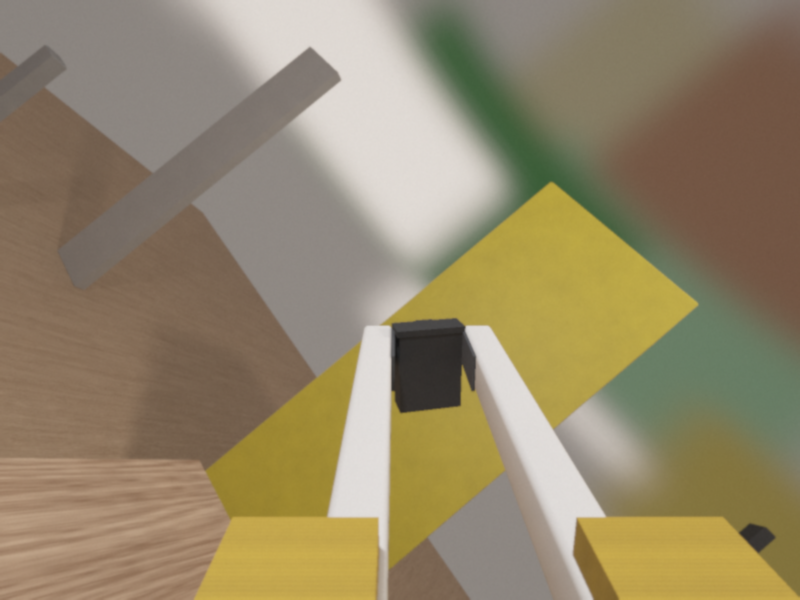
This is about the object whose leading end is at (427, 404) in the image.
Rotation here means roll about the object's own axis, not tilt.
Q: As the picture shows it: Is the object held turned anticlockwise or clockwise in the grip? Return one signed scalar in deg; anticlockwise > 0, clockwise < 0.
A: 12
